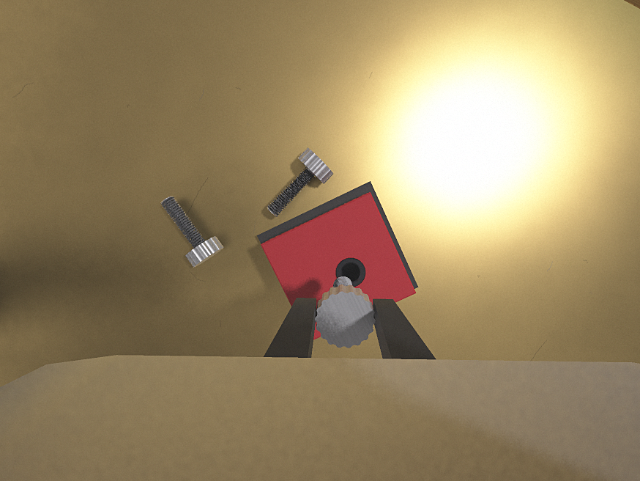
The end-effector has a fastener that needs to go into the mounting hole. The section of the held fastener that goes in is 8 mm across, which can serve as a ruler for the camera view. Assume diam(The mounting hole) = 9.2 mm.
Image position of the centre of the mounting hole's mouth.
[350, 272]

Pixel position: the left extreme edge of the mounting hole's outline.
[341, 272]

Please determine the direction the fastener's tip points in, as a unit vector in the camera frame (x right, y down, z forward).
[0.01, -0.22, 0.98]

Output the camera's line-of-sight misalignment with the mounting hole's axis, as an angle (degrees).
11°

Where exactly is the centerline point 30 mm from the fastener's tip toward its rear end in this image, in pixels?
[344, 311]

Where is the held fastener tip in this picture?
[342, 285]

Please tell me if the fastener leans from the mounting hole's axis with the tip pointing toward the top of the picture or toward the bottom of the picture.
up

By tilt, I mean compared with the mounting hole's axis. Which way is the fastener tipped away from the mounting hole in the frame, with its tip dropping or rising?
rising

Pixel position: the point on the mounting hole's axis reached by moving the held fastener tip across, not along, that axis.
[354, 285]

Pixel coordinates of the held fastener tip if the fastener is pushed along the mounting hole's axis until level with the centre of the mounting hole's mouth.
[341, 272]

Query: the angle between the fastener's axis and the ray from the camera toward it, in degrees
17°

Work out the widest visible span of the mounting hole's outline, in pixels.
19 px

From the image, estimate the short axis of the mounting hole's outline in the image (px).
18 px
